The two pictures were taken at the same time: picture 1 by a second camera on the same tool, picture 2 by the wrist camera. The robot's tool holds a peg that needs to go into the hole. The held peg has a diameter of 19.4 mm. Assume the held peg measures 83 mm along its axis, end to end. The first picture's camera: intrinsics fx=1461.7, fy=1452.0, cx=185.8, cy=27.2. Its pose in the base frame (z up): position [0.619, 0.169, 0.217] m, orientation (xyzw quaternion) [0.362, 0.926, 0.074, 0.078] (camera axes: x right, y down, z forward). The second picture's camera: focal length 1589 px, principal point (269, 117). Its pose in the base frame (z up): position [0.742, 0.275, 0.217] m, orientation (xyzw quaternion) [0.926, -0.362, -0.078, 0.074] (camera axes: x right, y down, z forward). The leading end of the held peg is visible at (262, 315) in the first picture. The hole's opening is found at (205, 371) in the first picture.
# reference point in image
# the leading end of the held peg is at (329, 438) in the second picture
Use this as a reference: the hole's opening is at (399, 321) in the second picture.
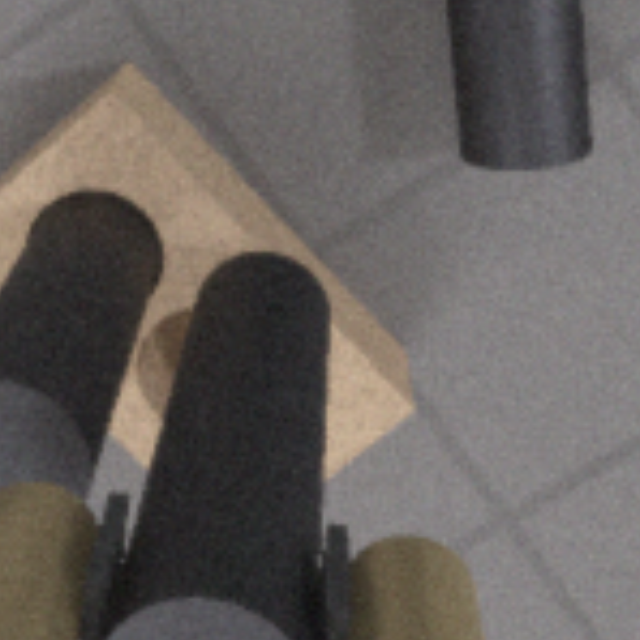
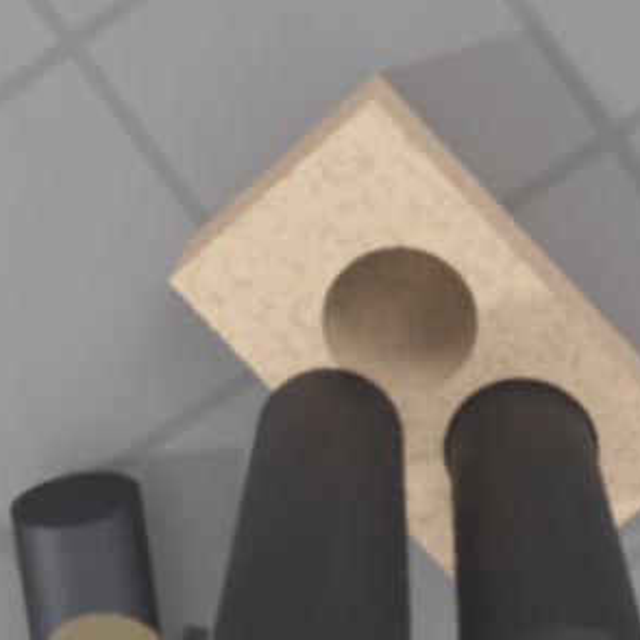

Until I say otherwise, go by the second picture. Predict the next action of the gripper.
Shift the peg 7.7 mm to the right and 13.7 mm nearer to the camera. Then push it straight in.
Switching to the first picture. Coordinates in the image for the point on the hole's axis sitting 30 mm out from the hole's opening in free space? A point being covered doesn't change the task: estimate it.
(187, 469)
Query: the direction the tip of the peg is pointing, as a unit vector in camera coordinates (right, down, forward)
[0.11, -0.21, 0.97]
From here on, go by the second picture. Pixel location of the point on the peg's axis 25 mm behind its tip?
(322, 519)
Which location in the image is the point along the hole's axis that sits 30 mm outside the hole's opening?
(396, 404)
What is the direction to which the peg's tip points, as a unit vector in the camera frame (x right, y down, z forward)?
[0.07, -0.18, 0.98]
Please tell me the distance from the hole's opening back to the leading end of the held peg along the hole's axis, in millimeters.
9.1
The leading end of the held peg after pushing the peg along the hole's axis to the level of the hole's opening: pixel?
(333, 412)
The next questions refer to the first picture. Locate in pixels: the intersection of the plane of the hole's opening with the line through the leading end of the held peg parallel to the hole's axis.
(264, 291)
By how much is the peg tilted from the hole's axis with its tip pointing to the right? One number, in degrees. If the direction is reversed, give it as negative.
1
